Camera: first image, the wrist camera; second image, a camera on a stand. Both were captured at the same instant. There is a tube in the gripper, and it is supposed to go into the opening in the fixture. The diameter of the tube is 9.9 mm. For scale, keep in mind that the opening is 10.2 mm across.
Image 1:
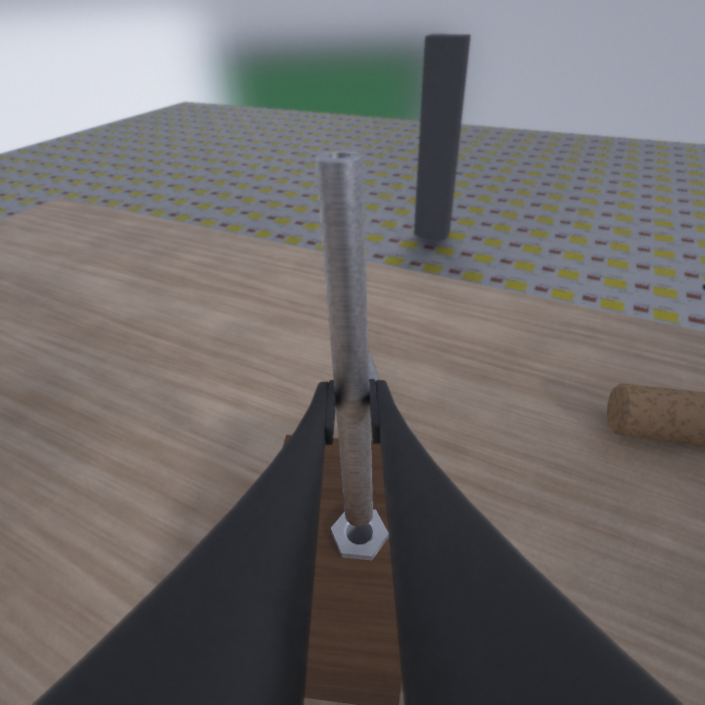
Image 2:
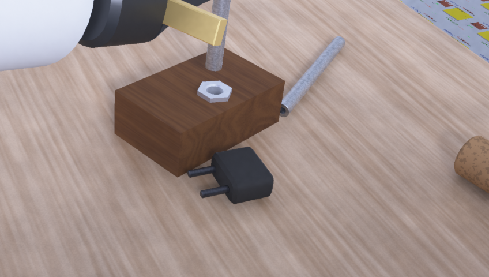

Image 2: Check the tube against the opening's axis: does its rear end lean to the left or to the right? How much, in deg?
1° right
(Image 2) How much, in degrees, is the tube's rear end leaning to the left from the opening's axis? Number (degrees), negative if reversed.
-1
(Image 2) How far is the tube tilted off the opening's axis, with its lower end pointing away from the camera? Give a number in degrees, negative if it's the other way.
-4
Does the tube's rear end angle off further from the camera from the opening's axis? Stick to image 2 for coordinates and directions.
yes
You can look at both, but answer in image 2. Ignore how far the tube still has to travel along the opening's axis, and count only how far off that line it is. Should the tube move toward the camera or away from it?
away
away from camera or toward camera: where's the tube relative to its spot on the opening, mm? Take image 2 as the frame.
toward camera, 3.4 mm
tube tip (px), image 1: (359, 514)
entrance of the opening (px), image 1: (359, 530)
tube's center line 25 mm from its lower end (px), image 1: (356, 465)
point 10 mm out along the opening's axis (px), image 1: (358, 515)
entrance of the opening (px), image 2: (214, 89)
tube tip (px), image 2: (213, 67)
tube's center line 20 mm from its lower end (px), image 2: (217, 36)
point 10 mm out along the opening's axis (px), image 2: (216, 75)
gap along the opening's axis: 17.2 mm
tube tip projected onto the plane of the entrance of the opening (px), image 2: (211, 91)
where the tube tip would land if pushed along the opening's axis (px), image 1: (359, 540)
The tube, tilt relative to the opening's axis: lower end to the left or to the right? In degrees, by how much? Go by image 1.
1° right
